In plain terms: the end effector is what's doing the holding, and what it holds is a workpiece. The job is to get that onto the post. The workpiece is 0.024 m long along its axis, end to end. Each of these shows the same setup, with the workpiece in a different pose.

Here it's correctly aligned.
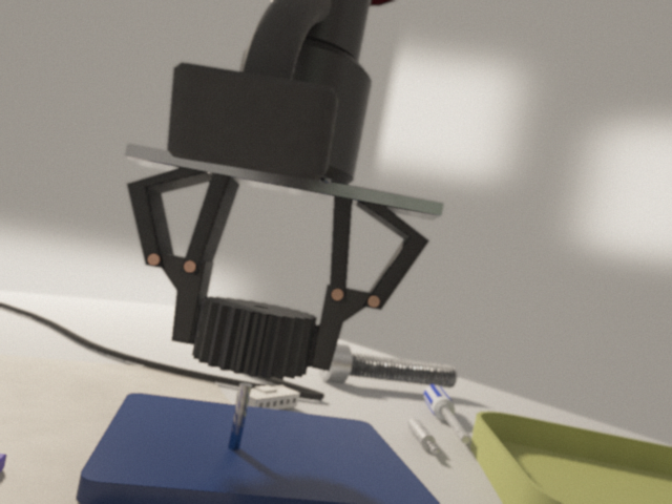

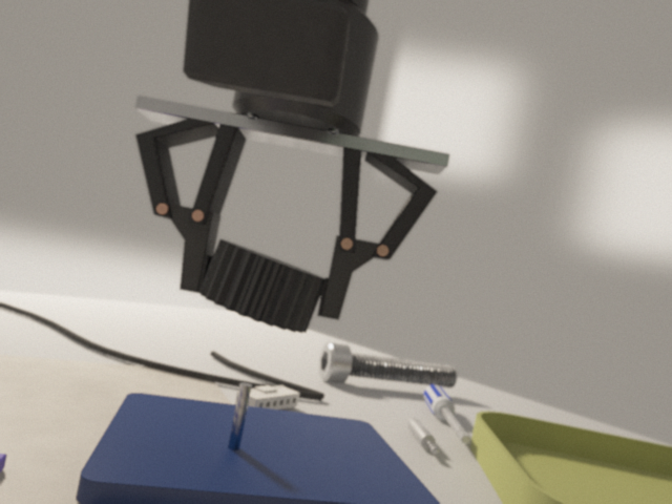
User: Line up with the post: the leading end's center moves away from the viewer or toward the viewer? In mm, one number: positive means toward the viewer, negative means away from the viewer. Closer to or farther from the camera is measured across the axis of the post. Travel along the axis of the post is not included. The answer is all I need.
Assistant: 2.4
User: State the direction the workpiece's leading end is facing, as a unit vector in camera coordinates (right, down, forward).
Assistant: [-0.36, 0.93, -0.03]

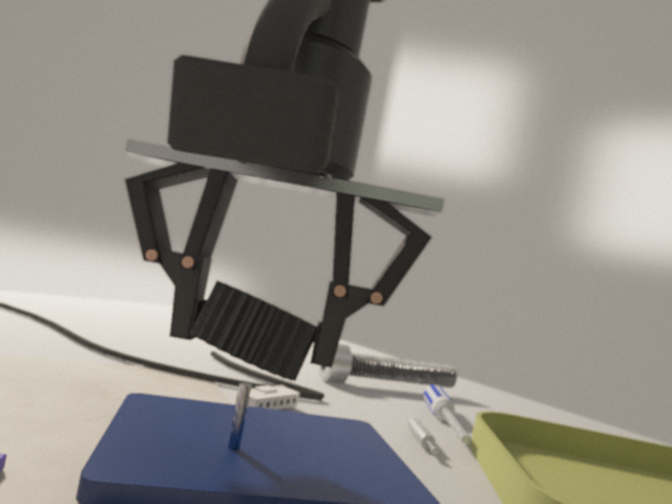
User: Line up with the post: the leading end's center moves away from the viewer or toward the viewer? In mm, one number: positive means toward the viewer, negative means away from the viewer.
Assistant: -0.5
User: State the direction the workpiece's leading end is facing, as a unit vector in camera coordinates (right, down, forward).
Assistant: [-0.42, 0.89, -0.18]

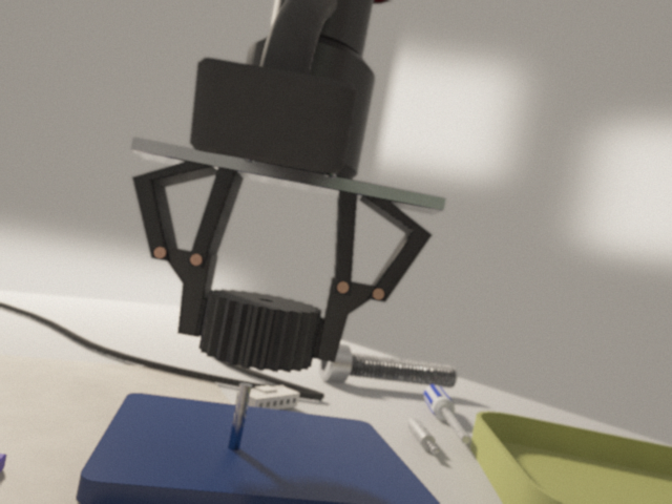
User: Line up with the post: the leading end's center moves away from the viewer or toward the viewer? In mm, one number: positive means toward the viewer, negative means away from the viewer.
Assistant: 3.0
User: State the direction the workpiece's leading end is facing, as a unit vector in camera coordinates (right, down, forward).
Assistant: [-0.19, 0.98, 0.01]

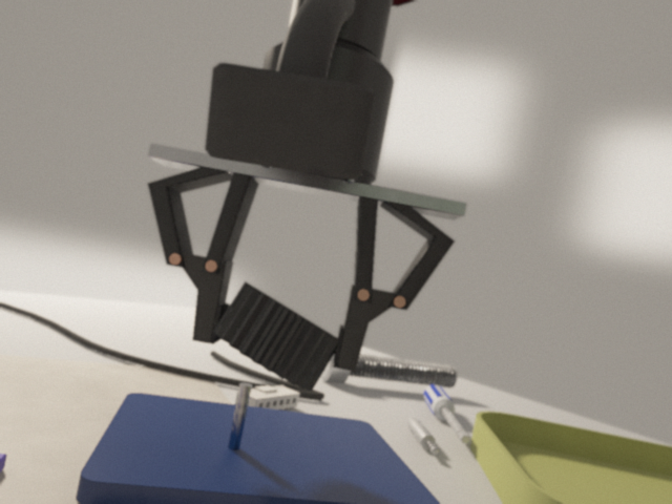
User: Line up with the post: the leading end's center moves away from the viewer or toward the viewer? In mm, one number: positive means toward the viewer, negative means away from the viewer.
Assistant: -0.8
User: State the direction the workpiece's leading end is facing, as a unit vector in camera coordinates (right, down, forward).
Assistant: [-0.52, 0.85, -0.13]

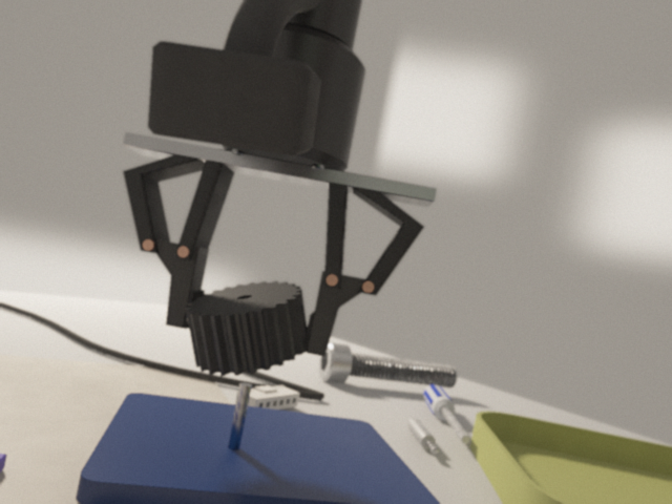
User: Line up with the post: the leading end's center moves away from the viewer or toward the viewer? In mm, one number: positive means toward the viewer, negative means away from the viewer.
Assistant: 3.2
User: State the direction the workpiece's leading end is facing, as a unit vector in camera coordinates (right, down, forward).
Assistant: [0.12, 0.97, 0.20]

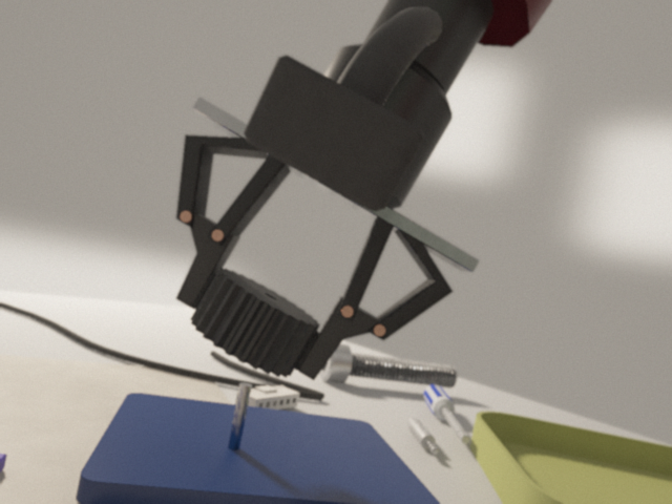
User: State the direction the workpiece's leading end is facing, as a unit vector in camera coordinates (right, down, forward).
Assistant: [-0.51, 0.86, -0.01]

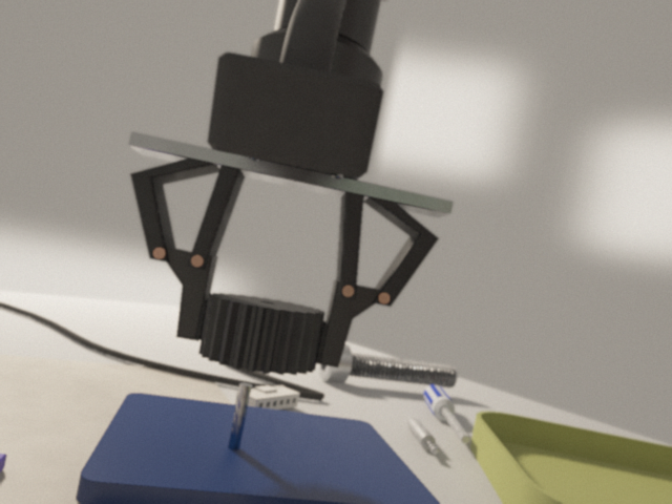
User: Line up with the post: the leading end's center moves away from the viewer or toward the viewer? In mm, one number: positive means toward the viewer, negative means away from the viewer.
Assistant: -3.9
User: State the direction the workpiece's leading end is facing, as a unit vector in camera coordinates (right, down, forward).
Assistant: [-0.17, 0.99, -0.03]
